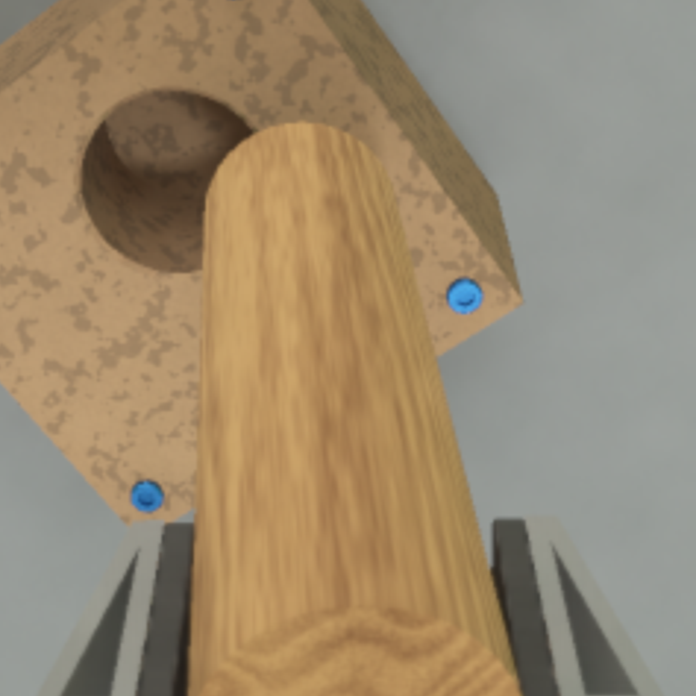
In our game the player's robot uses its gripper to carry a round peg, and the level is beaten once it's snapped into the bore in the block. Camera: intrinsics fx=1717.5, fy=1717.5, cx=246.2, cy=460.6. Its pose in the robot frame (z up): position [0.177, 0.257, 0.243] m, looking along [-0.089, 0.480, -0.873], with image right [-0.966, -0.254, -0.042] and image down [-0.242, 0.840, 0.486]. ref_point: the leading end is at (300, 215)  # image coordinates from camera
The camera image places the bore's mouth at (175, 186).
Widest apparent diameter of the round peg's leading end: 192 px
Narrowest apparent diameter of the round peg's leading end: 180 px
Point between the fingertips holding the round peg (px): (344, 566)
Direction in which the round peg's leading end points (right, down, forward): [-0.01, -0.48, 0.88]
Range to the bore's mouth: 21.7 cm
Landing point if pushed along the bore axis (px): (301, 184)
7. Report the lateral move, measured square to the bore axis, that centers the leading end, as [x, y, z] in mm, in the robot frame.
[15.1, 4.5, 0.0]
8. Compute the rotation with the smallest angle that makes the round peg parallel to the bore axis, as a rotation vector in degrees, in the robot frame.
[-1, 3, 0]
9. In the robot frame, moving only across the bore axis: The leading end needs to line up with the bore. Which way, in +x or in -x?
+x
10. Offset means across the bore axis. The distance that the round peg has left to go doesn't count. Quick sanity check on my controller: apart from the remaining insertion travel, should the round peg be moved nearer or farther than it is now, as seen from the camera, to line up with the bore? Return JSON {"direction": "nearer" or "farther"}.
{"direction": "farther"}
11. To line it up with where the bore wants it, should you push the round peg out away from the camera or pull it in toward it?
Push out
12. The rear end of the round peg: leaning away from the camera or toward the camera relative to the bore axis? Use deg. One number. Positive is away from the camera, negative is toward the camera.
-1
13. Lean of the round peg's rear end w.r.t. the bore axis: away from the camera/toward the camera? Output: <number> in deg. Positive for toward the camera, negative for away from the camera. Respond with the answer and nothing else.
1
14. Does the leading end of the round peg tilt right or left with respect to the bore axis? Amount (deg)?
3° left
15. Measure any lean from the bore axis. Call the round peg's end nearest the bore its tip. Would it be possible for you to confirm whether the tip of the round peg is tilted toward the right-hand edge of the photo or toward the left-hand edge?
It is tilted toward the left-hand edge.
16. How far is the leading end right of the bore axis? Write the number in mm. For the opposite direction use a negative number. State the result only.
15.6
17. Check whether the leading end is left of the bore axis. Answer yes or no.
No
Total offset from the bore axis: 15.8 mm
